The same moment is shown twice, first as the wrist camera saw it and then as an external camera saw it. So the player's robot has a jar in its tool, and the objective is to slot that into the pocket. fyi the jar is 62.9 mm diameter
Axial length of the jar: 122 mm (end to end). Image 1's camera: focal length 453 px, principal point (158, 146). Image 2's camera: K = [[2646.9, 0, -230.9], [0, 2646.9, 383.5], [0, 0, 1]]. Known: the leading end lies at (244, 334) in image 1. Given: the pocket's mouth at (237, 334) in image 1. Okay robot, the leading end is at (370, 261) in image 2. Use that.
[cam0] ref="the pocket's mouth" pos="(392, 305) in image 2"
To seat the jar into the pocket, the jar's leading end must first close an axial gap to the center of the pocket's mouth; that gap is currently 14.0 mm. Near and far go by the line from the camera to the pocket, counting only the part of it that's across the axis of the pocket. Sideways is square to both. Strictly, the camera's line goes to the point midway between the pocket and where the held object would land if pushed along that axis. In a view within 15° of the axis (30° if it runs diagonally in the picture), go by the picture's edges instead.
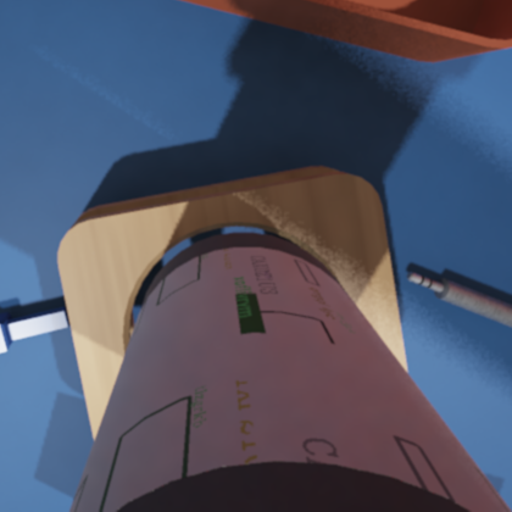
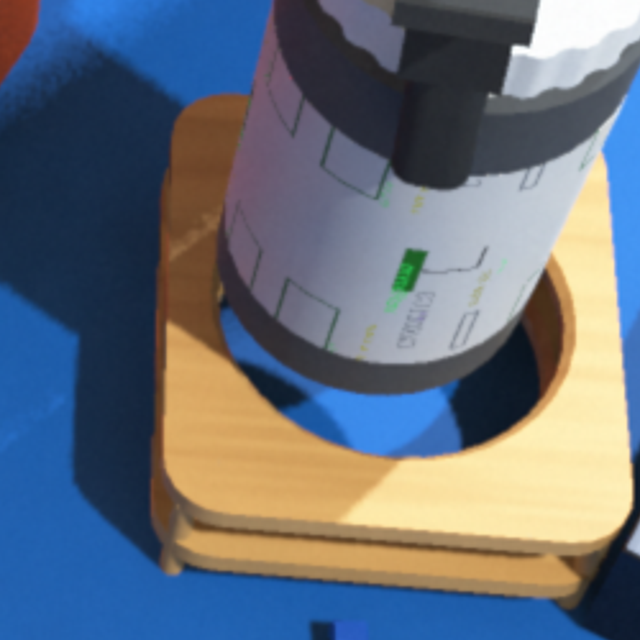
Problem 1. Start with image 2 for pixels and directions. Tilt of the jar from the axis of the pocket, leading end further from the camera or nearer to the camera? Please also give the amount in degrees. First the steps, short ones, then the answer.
If it were straight, the jar would be seen about 37° from end-on
It's seen about 30° from end-on
Its tail end leans 37 - 30 = 7° nearer to the camera, so its leading end points further from the camera
So: further, 7°
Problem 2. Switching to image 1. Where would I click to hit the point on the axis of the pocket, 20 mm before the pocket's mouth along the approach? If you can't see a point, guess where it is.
(249, 368)
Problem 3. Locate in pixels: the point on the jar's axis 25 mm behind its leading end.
(252, 384)
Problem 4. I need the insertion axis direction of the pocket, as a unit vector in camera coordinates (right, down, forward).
[0.00, -0.07, 1.00]
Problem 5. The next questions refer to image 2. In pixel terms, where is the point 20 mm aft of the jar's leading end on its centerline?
(387, 212)
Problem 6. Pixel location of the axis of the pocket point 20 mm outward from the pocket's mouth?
(411, 250)
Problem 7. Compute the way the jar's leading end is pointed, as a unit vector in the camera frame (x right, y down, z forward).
[0.03, 0.43, 0.90]
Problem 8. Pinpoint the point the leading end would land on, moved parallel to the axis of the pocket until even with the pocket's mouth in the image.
(358, 299)
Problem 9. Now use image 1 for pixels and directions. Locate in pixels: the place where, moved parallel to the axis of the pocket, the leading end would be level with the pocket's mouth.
(236, 313)
